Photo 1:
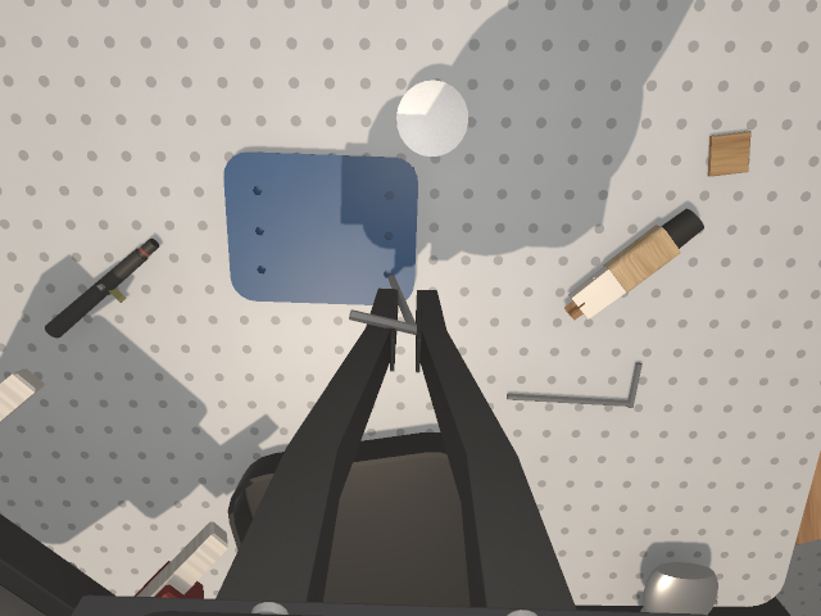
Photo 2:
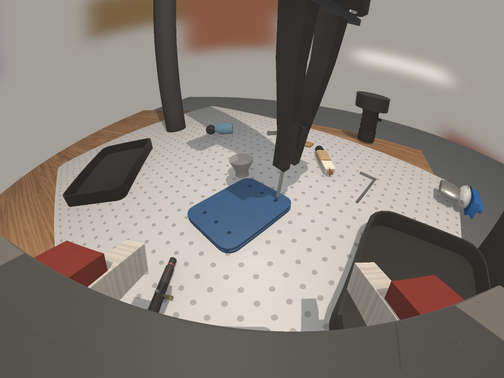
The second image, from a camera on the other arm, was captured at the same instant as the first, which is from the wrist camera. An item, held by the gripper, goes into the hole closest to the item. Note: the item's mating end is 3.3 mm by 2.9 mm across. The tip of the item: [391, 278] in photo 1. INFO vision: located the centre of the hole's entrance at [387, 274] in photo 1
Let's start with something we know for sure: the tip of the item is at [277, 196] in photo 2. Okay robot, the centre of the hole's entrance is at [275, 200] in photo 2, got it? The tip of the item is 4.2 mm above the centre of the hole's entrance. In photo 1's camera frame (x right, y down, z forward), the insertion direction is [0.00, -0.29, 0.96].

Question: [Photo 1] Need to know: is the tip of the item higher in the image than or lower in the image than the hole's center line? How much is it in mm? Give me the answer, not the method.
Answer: Lower, 0.8 mm
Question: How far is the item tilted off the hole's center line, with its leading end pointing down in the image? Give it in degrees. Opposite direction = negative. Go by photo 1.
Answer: -2
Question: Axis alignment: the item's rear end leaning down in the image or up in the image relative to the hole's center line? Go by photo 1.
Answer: Down
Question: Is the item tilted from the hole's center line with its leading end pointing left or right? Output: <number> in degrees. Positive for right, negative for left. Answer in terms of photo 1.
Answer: -9
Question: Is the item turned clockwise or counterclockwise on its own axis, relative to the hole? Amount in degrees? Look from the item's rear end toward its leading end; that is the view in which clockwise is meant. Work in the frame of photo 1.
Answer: Hard to tell from this view: somewhere between 49 degrees clockwise and 9 degrees clockwise. I'd look again from closer, or from another side.
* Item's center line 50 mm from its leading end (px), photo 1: [409, 319]
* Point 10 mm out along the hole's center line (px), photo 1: [386, 279]
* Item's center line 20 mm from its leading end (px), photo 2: [281, 176]
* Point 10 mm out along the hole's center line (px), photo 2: [275, 191]
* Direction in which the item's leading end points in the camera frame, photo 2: [-0.11, 0.85, 0.51]
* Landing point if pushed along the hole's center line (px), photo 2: [277, 200]
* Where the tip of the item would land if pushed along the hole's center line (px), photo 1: [392, 276]
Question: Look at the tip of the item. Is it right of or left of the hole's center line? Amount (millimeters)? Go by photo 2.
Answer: Right, 1.7 mm
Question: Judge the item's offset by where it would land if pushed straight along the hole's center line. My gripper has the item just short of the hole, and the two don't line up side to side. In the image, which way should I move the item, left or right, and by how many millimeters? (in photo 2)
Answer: Left, 1.7 mm
